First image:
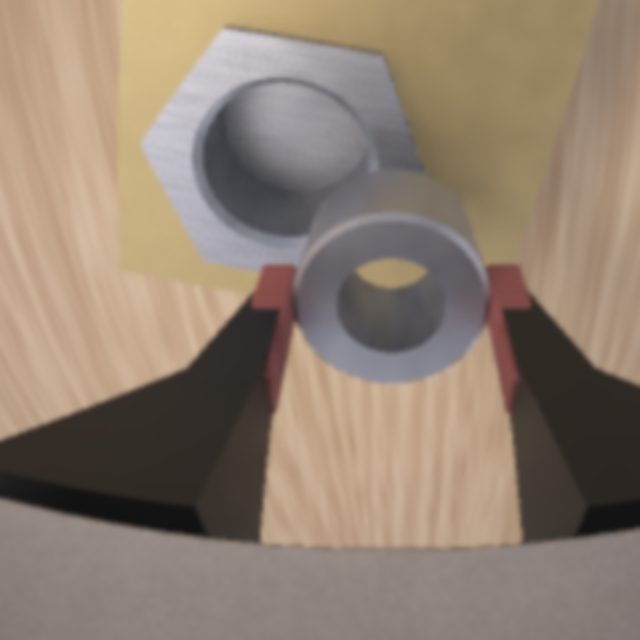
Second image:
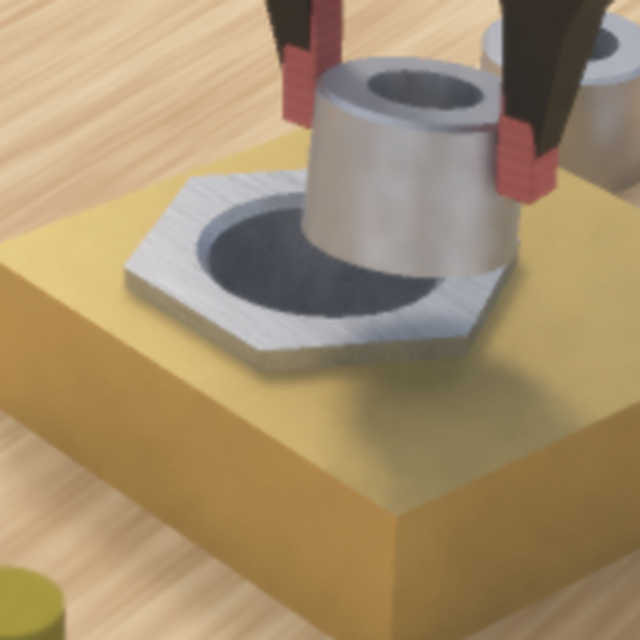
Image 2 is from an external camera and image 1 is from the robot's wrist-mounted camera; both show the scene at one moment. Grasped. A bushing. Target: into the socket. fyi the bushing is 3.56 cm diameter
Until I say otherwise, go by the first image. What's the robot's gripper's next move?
Swing the bushing's tail end 3° to the right and 8° away from the viewer, pivoting on its leading end. Shift the bushing 26.1 mm to the left and 7.5 mm toward the viewer. Then slide it straight in.
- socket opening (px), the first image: (283, 168)
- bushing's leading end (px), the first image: (391, 248)
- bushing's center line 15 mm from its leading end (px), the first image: (391, 280)
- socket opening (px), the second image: (323, 252)
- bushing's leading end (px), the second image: (408, 236)
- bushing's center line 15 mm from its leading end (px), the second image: (418, 151)
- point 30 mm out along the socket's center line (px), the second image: (329, 97)
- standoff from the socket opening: 16.8 mm
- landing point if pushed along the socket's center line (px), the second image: (404, 325)
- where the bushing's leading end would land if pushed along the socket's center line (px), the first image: (389, 209)
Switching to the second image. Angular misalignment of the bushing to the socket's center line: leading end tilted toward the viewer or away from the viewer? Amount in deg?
toward, 8°
